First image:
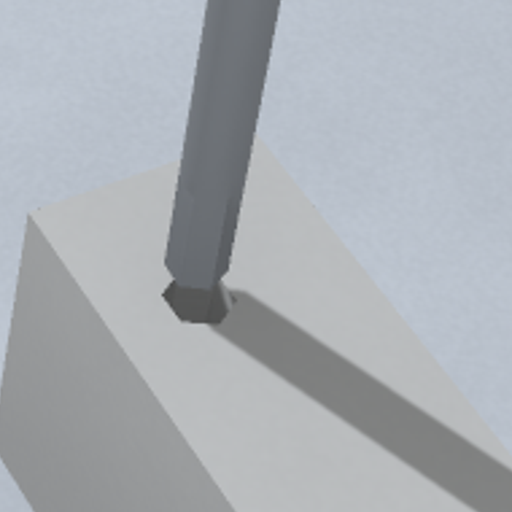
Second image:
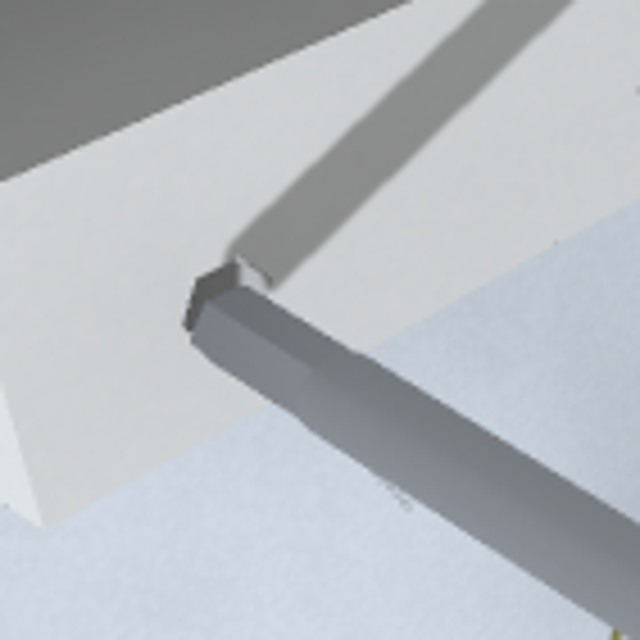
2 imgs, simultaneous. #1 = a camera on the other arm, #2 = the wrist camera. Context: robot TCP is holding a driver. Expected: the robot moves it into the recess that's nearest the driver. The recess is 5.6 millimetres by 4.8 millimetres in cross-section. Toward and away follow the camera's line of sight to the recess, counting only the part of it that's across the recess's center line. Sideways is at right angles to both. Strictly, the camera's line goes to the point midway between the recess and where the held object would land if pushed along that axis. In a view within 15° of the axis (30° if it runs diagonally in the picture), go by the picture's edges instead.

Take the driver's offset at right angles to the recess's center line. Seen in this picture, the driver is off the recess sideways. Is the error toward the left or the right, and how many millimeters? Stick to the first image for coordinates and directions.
Toward the left, 0.7 mm
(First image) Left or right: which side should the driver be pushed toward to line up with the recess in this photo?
right
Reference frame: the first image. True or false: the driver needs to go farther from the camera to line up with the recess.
False
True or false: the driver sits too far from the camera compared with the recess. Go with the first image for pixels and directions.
True
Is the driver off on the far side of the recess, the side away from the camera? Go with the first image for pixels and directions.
Yes
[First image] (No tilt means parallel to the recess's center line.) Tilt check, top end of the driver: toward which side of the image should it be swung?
Right
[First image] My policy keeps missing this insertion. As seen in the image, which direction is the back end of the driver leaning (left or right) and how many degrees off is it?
Left, 2 degrees
